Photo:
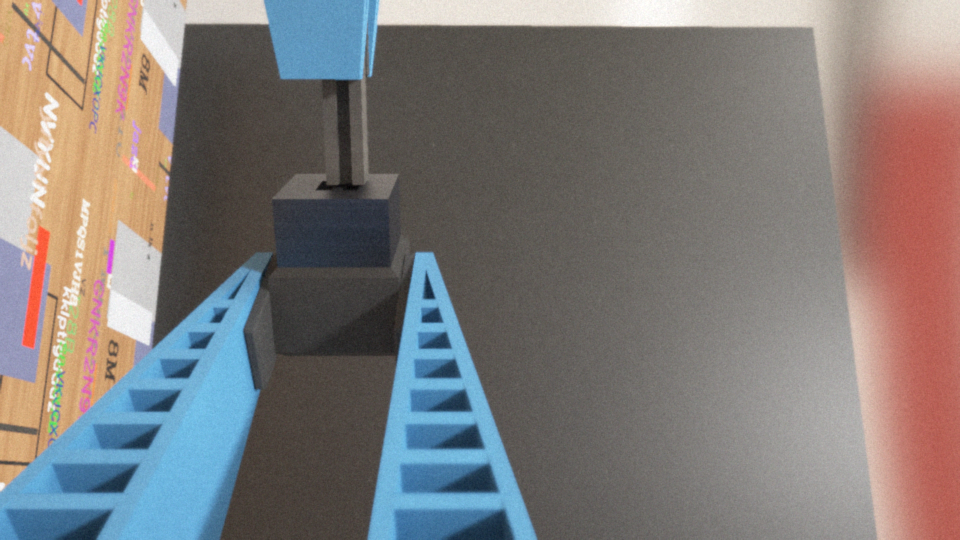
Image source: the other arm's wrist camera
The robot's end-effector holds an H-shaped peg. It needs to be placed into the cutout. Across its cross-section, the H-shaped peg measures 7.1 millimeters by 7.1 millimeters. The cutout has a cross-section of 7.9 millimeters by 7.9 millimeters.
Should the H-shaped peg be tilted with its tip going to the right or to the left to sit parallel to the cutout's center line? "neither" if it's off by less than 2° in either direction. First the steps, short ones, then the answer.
Tip at (348, 182)
10 mm back along its center line: (346, 129)
If it were straight, that would be at (345, 130)
The difference has a component of 0.8 px to the right
At about 5.37 px/mm, that's 0.8 / 5.37 = 0.1 mm
Its rear end leans asin(0.1 / 10) = 1° that way, so its tip points to the left
So: neither
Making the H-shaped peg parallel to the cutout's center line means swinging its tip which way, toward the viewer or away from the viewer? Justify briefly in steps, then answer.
Tip at (348, 182)
10 mm back along its center line: (346, 129)
If it were straight, that would be at (345, 130)
The difference has a component of 0.6 px away from the viewer
At about 0.87 px/mm, that's 0.6 / 0.87 = 0.7 mm
Its rear end leans asin(0.7 / 10) = 4° that way, so its tip points toward the viewer
So: away
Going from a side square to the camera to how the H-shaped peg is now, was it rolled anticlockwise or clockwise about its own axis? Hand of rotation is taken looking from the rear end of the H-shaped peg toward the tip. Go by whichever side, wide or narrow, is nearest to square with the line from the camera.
clockwise
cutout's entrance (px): (339, 185)
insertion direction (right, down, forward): [0.00, 0.94, 0.33]
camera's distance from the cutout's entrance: 16.0 cm
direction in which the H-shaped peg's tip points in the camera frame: [0.00, 0.97, 0.26]
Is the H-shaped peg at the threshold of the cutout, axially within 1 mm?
yes
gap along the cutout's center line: 0.4 mm
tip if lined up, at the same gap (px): (339, 183)
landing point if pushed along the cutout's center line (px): (348, 184)
